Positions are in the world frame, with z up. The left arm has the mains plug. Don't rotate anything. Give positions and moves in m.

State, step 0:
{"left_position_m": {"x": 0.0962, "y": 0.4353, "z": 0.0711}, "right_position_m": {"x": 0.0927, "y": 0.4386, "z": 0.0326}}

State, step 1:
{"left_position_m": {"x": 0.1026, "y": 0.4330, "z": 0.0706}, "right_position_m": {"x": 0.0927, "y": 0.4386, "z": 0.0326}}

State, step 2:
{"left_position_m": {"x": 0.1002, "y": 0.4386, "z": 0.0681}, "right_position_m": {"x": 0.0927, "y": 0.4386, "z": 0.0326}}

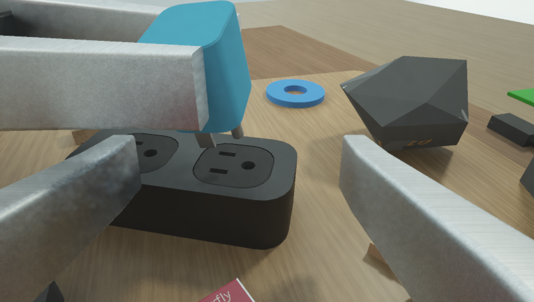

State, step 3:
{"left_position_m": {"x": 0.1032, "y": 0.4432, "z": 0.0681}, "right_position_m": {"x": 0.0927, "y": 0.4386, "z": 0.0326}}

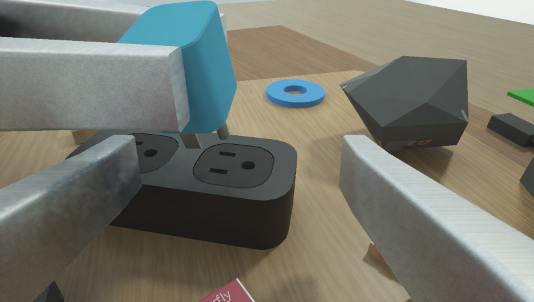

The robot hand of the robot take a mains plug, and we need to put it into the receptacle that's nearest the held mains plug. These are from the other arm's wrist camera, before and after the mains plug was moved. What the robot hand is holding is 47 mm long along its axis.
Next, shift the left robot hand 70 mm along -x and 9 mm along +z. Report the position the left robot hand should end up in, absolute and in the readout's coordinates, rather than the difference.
{"x": 0.0332, "y": 0.4432, "z": 0.0771}
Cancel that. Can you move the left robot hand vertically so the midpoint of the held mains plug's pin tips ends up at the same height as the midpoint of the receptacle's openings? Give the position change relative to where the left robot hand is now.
{"x": 0.0000, "y": 0.0000, "z": -0.0130}
